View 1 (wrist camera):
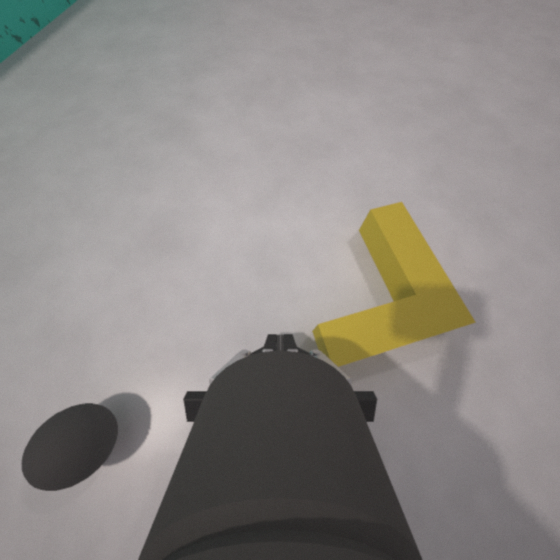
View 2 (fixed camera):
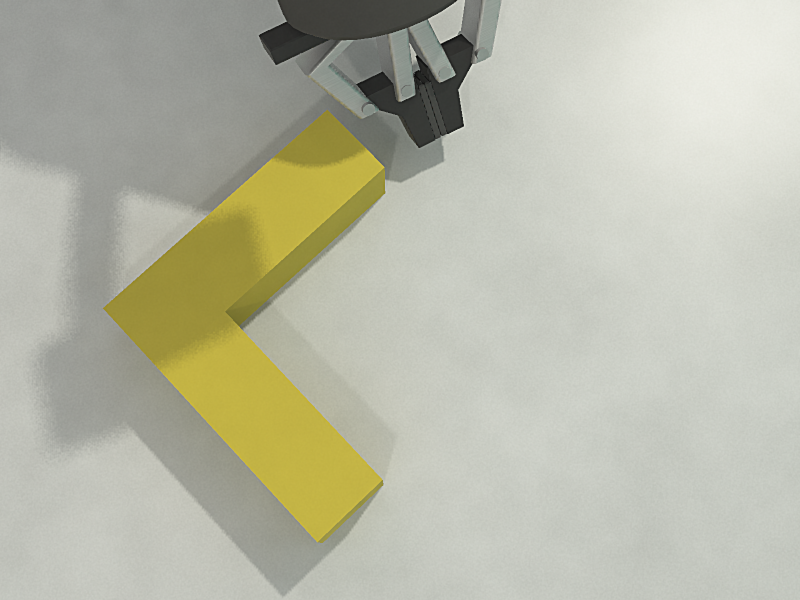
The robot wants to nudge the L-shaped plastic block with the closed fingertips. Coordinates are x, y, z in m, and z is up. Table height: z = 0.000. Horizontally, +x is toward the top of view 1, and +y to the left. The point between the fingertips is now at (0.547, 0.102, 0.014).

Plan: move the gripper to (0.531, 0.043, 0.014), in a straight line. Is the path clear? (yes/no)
no

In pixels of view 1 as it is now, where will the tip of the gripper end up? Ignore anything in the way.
(362, 364)

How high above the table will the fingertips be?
0.014 m

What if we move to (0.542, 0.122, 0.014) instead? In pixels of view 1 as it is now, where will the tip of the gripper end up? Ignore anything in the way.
(251, 347)
